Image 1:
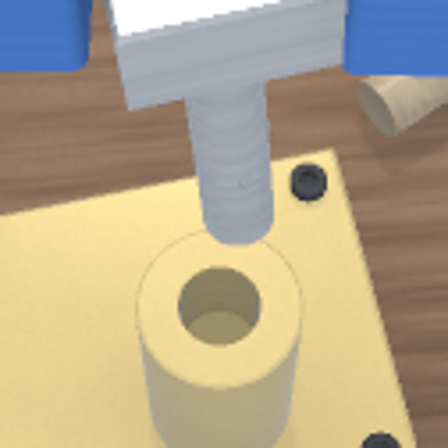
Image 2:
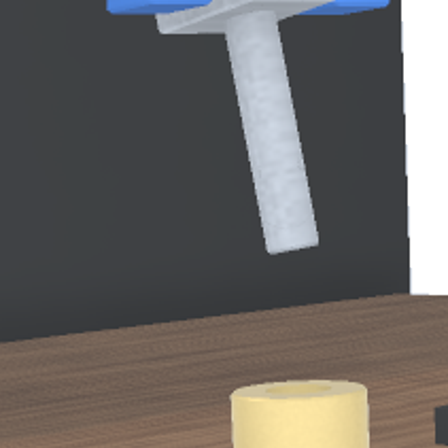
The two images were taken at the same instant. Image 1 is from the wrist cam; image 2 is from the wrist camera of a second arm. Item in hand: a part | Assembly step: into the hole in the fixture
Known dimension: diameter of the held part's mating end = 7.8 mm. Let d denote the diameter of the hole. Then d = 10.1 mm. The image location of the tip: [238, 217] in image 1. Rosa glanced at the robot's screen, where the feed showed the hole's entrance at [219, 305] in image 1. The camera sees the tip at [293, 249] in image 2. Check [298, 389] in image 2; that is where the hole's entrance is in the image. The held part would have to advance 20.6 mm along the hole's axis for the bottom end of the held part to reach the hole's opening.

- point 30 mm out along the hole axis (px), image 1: [219, 202]
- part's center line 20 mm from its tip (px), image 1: [226, 106]
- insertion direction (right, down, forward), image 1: [0.02, 0.39, 0.92]
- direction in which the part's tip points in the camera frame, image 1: [0.09, 0.52, 0.85]
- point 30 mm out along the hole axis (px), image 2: [289, 186]
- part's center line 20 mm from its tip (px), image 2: [268, 116]
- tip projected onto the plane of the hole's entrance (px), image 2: [299, 386]
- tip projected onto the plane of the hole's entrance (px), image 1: [237, 286]

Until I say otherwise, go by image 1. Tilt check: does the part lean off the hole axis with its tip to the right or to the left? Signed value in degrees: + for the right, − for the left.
4

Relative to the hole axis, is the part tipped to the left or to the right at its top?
left

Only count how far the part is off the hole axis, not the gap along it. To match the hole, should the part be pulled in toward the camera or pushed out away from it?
Pulled in

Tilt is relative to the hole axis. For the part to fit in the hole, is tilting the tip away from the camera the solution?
Yes

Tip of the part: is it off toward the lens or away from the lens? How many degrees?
Toward the lens, 8°

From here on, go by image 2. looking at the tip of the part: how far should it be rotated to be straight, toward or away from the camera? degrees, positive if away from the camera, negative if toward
+4°

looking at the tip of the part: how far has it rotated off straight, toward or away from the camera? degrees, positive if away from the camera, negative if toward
-4°
